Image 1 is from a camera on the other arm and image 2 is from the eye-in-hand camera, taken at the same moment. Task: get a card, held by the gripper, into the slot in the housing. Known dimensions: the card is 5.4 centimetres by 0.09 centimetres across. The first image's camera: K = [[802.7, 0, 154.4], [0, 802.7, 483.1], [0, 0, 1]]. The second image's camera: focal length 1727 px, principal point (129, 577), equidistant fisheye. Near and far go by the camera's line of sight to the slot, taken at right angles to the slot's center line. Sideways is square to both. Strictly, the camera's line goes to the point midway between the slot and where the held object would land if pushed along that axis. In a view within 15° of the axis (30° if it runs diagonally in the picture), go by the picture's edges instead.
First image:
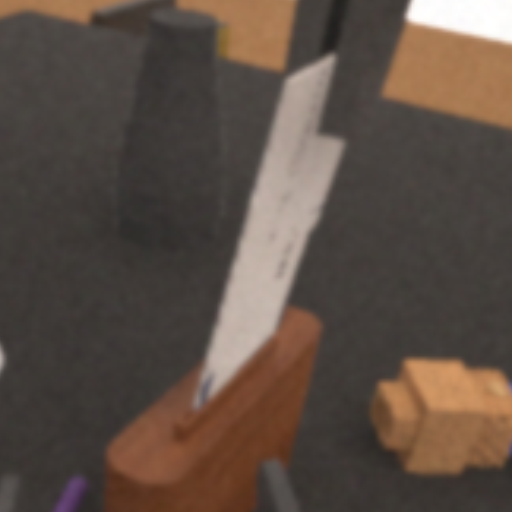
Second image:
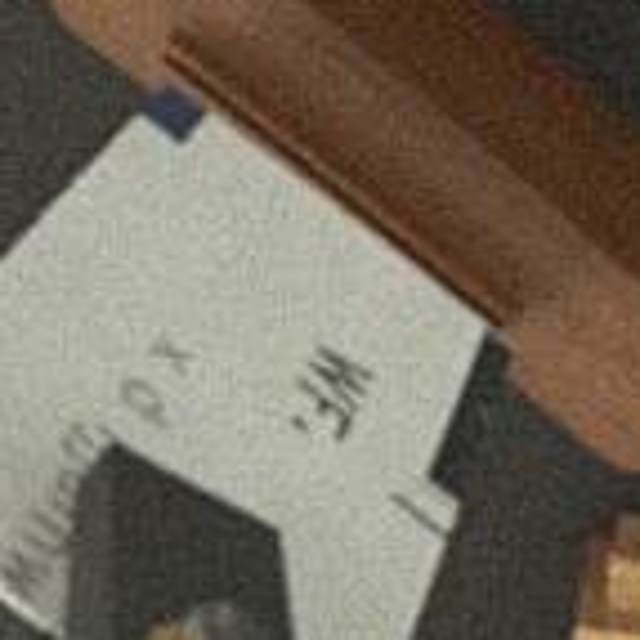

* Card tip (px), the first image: (239, 365)
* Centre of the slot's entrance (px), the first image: (230, 375)
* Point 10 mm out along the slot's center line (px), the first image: (235, 346)
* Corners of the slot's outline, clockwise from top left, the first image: (182, 418), (268, 336), (272, 338), (186, 420)
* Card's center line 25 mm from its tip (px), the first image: (262, 293)
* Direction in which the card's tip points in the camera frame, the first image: [-0.18, 0.68, 0.71]
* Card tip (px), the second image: (343, 216)
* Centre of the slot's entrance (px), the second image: (335, 191)
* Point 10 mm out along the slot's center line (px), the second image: (319, 218)
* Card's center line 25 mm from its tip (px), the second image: (286, 310)
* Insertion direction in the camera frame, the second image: [0.30, -0.52, 0.80]
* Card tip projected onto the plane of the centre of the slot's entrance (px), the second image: (347, 210)
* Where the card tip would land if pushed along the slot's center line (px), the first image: (237, 372)
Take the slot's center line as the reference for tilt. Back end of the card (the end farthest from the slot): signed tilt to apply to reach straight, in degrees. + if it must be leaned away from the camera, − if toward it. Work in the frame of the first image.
3°
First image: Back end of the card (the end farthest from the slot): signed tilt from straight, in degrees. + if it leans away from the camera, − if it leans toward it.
-3°
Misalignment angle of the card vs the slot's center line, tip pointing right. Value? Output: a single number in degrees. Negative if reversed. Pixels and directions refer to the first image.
-7
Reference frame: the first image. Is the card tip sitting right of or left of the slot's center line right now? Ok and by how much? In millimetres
2.0 mm right
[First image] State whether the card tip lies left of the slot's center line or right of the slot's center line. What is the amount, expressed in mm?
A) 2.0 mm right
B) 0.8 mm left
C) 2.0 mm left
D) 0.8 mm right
A
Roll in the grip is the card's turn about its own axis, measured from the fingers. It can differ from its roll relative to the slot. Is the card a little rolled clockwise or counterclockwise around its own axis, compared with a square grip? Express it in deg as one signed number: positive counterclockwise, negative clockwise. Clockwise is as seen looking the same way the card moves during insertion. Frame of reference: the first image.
0
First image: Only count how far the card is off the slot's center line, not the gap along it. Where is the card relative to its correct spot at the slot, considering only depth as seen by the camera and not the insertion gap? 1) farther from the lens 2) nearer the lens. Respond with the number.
1
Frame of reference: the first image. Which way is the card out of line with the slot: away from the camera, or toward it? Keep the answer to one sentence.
It is out of line away from the camera.
